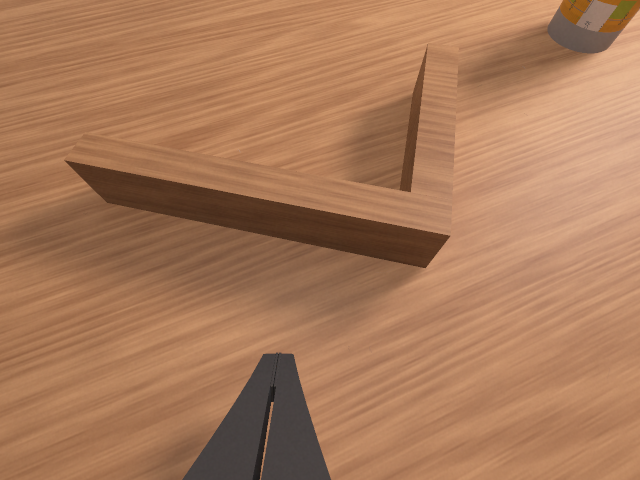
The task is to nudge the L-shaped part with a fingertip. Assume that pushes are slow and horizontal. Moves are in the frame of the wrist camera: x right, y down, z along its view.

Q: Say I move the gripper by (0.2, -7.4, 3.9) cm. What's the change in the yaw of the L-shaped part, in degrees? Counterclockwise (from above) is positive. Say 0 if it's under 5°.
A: -8

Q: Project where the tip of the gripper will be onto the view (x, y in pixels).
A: (293, 174)

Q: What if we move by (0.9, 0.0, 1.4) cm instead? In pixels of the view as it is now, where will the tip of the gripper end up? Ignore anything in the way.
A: (306, 346)

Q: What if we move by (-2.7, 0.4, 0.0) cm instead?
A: (203, 370)
